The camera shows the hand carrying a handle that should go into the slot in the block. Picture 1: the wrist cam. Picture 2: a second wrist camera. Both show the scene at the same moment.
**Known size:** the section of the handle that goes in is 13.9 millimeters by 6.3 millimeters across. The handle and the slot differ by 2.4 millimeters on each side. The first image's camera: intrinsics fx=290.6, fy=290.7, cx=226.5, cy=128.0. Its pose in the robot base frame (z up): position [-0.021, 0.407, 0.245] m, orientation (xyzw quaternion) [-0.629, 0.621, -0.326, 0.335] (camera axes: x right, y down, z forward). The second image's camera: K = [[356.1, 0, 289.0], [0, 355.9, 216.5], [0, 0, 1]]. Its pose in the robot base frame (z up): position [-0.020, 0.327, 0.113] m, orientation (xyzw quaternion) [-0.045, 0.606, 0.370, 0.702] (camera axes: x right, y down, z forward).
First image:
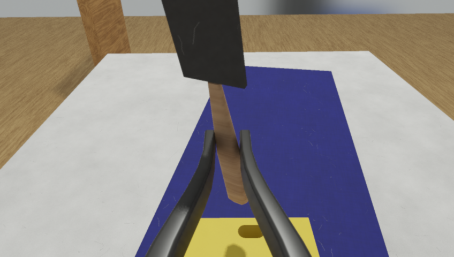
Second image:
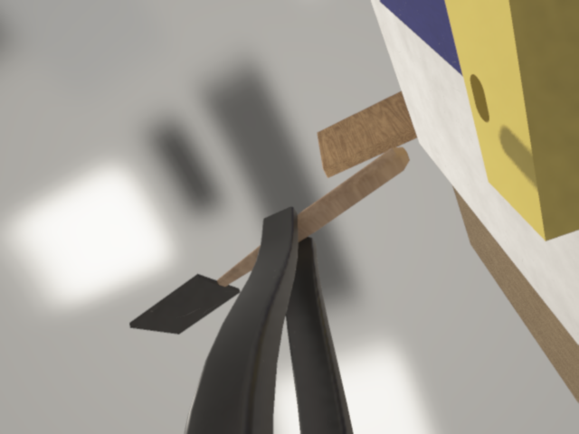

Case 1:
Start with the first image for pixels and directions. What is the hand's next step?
Tilt the handle's tail end 7° right and 11° farther from the camera, pivoting on its leading end. Twist it 28° counterclockwise, as seen from its tail end. Shift the handle 9.3 mm right. Then slide it straight in.
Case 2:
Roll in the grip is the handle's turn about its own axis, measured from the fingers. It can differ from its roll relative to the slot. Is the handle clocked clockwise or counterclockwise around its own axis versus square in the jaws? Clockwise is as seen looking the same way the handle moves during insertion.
Clockwise
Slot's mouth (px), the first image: [251, 231]
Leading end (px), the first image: [238, 200]
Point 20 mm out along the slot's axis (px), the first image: [252, 212]
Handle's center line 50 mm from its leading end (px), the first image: [228, 150]
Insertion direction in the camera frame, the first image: [0.01, 0.83, 0.56]
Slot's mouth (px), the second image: [479, 98]
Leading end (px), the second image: [406, 153]
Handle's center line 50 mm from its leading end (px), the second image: [303, 225]
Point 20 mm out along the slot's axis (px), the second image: [424, 124]
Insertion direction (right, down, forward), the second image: [0.89, -0.39, -0.26]
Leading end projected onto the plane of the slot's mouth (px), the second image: [482, 119]
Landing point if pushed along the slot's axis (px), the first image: [238, 229]
